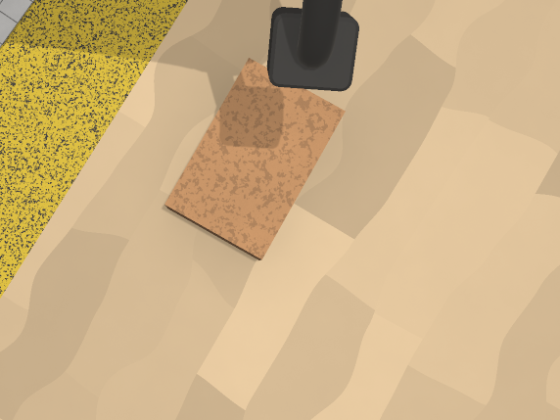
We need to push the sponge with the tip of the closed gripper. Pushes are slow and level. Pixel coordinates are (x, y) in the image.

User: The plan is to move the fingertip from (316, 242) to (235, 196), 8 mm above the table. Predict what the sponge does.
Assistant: It slides, and turns clockwise by about 30° (seen from above).
